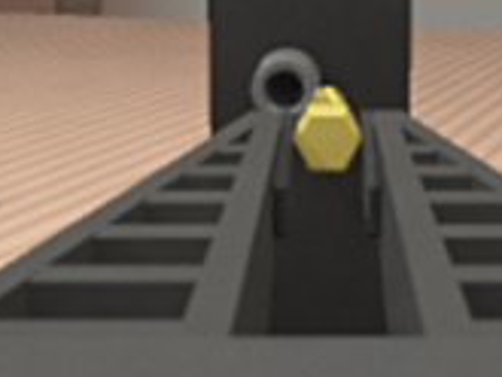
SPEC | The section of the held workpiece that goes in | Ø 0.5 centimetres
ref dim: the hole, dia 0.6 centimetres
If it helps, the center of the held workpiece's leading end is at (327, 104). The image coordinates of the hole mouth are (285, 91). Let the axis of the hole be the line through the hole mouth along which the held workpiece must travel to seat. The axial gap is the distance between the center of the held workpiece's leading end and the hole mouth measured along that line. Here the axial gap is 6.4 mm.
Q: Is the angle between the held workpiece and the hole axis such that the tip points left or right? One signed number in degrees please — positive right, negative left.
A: 0
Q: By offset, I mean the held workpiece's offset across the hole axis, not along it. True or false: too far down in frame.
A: True
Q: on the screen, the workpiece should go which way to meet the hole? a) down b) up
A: b
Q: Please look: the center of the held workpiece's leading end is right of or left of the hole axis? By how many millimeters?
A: Right, 6.4 mm
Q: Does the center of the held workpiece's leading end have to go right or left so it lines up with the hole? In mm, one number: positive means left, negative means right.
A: 6.4
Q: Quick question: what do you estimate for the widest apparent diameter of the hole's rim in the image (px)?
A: 40 px
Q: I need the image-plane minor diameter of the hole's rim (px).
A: 39 px
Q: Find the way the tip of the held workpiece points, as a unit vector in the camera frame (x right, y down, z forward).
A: [0.00, -0.15, 0.99]
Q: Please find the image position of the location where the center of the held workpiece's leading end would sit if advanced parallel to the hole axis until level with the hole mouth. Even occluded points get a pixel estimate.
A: (327, 97)
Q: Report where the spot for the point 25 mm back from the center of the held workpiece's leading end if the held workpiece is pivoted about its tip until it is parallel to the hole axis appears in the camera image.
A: (327, 136)
